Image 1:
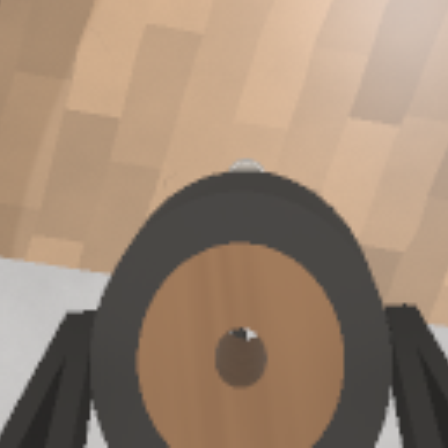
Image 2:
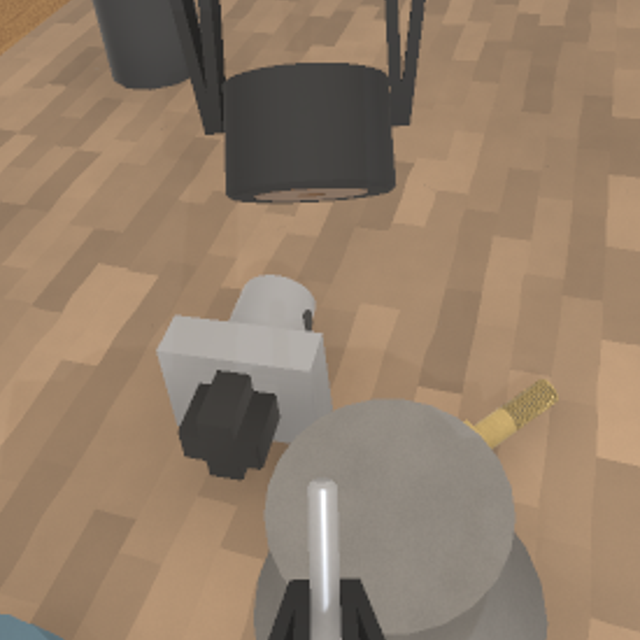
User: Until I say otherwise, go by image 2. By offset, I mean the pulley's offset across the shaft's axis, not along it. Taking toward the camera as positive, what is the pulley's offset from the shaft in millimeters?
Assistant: -4.3 mm
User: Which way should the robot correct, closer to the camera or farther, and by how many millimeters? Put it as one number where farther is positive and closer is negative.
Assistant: -4.3 mm
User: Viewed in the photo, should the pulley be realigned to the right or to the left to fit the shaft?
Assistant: Right
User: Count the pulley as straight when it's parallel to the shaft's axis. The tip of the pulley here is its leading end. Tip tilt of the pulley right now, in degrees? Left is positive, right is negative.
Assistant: -2°
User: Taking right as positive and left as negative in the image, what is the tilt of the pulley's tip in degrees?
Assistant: 2°
